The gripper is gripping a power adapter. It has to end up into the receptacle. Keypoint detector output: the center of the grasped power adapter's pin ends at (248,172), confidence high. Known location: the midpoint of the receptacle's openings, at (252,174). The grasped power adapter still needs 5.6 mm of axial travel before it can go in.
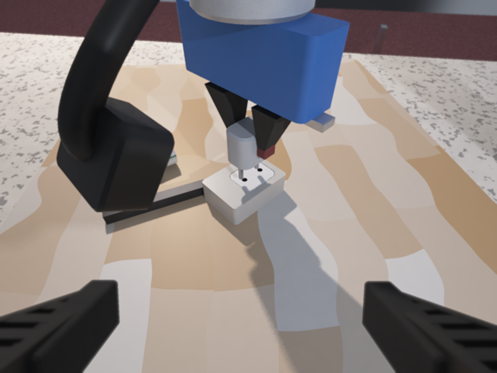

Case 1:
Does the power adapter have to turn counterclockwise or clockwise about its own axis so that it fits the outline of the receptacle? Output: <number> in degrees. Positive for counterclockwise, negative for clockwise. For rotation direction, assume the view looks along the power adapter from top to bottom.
-2

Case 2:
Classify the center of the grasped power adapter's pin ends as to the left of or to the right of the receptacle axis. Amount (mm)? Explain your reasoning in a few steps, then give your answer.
Bottom at (248,172), receptacle at (252,174)
Gap along the axis ≈ 5.6 mm
Pushed straight in, it lands at (248,177)
Its miss has a component of 3.4 px left
Scale that way ≈ 1.12 px/mm
Offset = 3.4 / 1.12 = 3.0 mm
Answer: Left, 3.0 mm

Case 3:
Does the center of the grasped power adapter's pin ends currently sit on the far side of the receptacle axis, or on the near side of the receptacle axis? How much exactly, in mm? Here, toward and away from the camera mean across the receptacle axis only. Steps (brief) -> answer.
Bottom at (248,172), receptacle at (252,174)
Gap along the axis ≈ 5.6 mm
Pushed straight in, it lands at (248,177)
Its miss has a component of 2.9 px to the near side
Scale that way ≈ 0.76 px/mm
Offset = 2.9 / 0.76 = 3.8 mm
Answer: Near side, 3.8 mm

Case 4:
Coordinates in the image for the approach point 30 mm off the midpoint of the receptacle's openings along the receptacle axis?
(252,147)

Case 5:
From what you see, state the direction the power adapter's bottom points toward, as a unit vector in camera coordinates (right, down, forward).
[0.00, 0.71, 0.71]

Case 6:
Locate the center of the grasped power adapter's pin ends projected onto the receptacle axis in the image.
(252,170)

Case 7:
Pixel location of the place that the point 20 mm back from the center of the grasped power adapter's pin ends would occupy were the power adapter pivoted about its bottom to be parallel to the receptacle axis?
(249,154)
